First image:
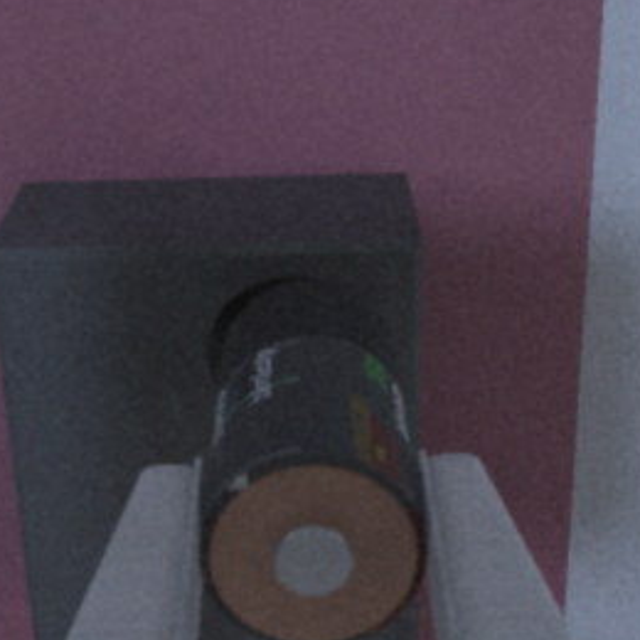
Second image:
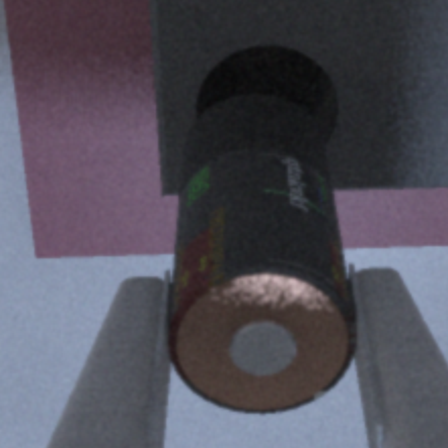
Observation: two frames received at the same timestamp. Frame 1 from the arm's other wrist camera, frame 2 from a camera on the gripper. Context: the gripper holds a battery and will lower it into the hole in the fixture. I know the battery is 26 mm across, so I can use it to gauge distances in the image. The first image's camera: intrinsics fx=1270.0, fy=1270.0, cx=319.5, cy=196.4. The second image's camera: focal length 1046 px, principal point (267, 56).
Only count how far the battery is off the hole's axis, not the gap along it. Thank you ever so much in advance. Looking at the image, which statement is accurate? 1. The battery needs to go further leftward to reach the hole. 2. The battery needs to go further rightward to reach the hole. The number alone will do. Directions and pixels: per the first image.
1

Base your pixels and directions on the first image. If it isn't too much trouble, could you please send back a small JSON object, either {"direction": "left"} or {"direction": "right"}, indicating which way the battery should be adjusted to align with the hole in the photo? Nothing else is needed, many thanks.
{"direction": "left"}

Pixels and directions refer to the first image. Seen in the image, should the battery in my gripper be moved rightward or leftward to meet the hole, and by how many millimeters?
Leftward, 3 mm

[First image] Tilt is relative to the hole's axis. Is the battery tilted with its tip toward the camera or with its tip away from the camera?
It's tilted 2° with its tip away from the camera.

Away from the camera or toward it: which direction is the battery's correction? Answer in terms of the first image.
Away from the camera.
